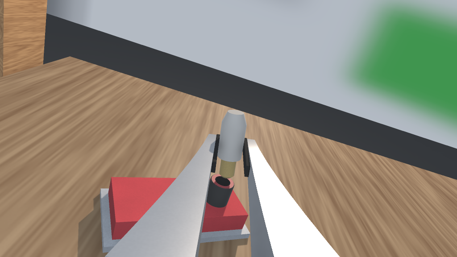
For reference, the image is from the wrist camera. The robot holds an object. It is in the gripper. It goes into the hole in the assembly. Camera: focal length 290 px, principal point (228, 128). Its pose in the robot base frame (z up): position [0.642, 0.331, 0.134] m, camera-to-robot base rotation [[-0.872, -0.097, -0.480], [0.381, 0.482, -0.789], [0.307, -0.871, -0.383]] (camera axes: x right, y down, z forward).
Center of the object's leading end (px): (226, 175)
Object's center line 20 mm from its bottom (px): (230, 147)
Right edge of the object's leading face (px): (231, 176)
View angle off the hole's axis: 57.4°
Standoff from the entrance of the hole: 0.27 cm
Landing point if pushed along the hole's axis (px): (225, 179)

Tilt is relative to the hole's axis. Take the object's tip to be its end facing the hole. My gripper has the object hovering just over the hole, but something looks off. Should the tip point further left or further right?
Further left.

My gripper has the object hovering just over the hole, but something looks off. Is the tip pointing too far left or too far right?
Too far right.

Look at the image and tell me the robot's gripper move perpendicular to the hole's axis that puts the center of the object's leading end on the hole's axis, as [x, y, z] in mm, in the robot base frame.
[2.7, 2.1, 0.0]

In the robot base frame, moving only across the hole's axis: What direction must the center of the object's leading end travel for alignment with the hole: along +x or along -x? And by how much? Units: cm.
0.27 cm +x

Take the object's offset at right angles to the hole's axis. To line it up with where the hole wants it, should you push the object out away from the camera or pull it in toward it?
Pull in

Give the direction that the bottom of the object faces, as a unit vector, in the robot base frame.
[-0.13, 0.14, -0.98]

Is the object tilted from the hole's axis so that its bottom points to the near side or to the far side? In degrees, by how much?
2.6° to the near side
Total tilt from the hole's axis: 11.2°
